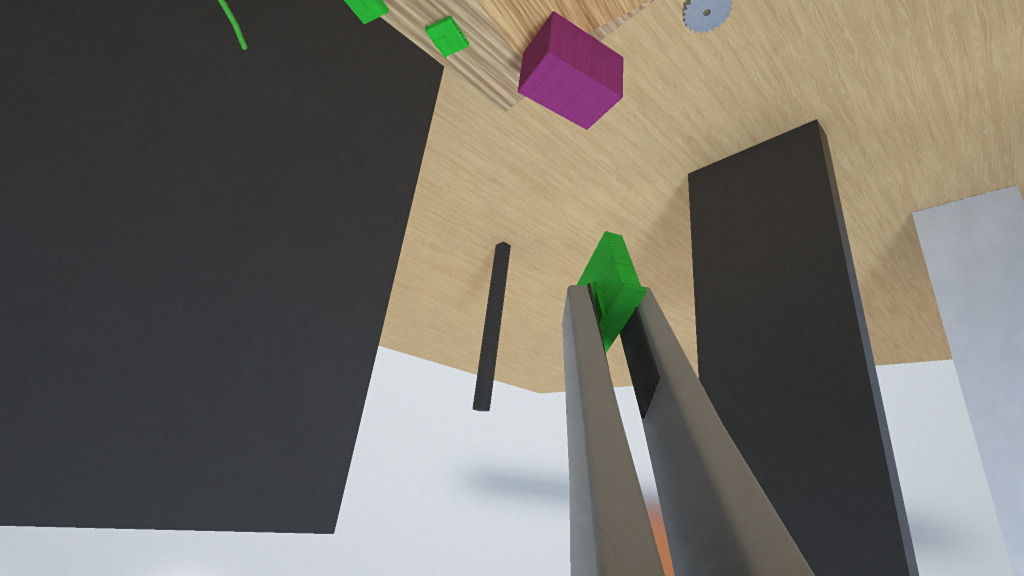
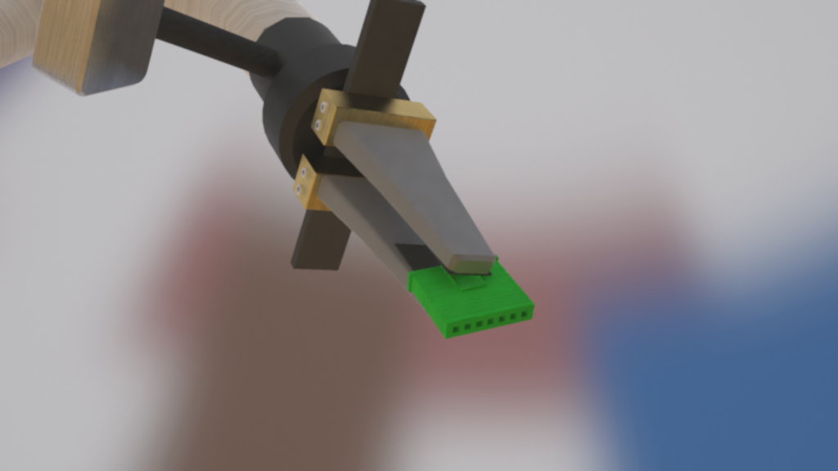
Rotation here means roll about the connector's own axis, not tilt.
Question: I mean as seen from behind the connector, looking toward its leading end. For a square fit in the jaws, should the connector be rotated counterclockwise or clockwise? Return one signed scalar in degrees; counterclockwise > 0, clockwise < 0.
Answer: 15

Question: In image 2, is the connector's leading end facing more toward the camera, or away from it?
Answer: Toward

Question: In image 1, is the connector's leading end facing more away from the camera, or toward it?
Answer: Away
